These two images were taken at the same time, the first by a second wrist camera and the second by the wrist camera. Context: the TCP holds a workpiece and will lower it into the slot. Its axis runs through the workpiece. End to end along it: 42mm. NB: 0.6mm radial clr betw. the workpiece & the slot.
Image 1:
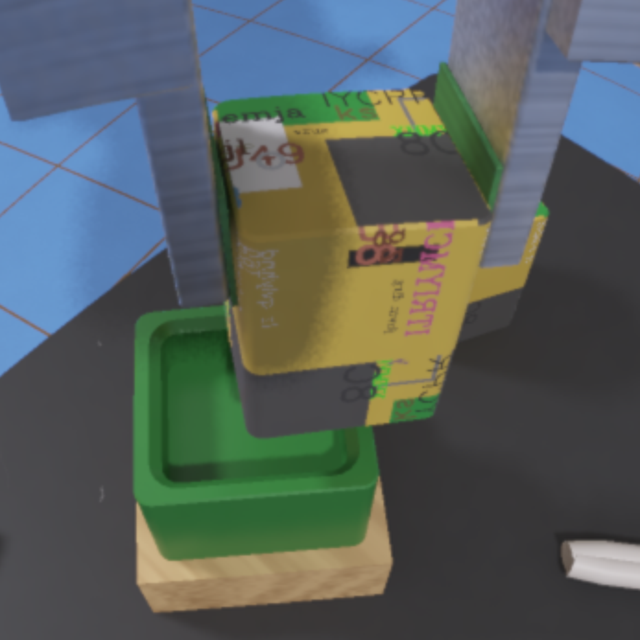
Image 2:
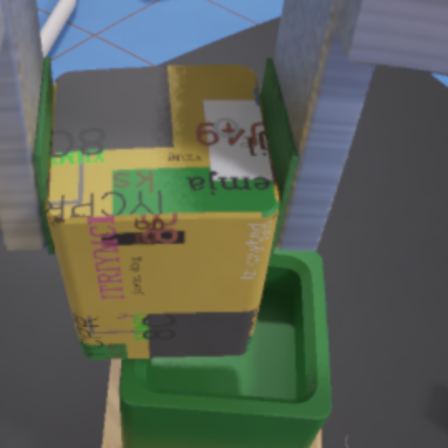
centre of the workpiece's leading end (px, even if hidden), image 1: [326, 354]
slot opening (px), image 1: [249, 391]
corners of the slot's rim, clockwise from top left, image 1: [159, 329], [328, 315], [350, 464], [160, 479]
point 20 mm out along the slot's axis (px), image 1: [242, 323]
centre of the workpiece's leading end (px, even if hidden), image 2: [163, 286]
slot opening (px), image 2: [228, 319]
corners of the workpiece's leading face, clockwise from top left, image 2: [86, 227], [235, 222], [248, 354], [84, 358]
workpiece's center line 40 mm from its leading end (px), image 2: [159, 144]
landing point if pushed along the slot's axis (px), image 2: [162, 314]
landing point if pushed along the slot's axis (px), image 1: [324, 386]

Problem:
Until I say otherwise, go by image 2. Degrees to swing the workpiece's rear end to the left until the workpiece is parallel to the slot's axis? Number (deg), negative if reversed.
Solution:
-2

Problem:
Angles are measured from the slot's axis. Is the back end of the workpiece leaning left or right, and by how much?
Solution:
Left, 2°

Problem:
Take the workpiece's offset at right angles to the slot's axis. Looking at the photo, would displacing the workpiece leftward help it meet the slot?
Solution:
No

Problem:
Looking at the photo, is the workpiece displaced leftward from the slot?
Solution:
Yes

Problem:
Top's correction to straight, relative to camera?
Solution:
4° away from the camera.

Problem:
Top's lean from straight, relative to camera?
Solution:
4° toward the camera.
